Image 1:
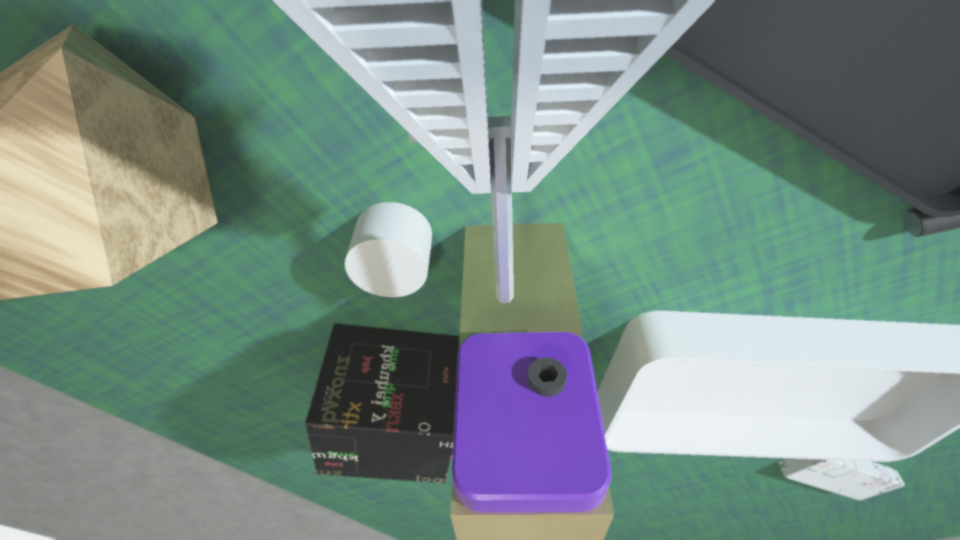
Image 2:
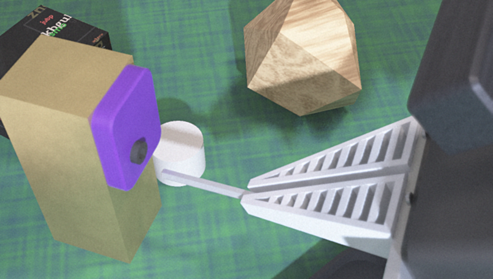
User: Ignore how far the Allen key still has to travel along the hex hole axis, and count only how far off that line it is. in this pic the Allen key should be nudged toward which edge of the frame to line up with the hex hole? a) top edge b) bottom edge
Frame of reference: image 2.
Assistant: a
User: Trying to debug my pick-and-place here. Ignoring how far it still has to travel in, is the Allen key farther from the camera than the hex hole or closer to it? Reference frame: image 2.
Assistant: Farther
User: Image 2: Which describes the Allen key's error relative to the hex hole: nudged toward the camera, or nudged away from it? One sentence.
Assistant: It's nudged away from the camera.
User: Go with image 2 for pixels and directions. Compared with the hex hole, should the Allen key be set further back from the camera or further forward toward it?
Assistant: Further forward
